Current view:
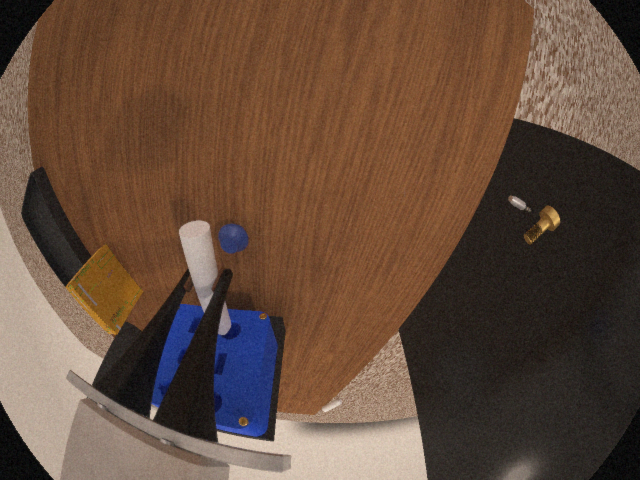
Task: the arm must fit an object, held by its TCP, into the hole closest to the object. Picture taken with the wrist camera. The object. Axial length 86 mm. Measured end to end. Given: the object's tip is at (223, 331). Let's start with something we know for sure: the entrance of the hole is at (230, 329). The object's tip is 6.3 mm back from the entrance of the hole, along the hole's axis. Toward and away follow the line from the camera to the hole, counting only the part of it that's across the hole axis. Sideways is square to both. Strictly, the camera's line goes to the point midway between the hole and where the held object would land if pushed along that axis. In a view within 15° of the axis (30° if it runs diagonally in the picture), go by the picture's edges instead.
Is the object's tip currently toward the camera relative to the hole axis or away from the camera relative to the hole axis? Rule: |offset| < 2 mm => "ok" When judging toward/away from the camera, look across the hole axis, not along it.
Toward

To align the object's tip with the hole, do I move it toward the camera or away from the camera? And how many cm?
Away, 0.39 cm

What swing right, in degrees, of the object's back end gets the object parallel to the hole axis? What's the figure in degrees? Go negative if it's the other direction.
-6

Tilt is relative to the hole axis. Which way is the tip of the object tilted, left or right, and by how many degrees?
Left, 6 degrees
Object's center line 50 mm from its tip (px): (207, 283)
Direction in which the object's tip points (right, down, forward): [-0.12, 0.83, 0.55]
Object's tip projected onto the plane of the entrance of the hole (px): (225, 336)
